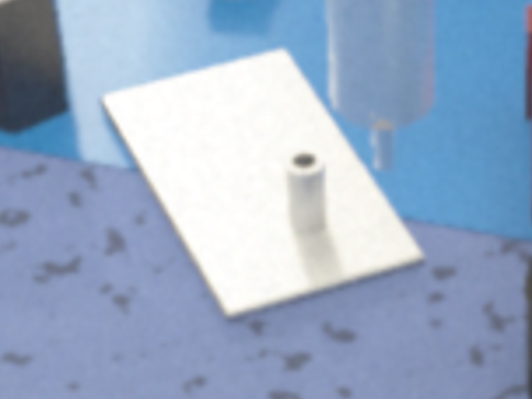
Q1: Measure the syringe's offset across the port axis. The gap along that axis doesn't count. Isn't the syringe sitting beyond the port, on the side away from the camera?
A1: No
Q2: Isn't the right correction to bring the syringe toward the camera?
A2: No
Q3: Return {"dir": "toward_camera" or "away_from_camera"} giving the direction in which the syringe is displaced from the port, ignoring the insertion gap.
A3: {"dir": "toward_camera"}
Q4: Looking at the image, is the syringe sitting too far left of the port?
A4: No
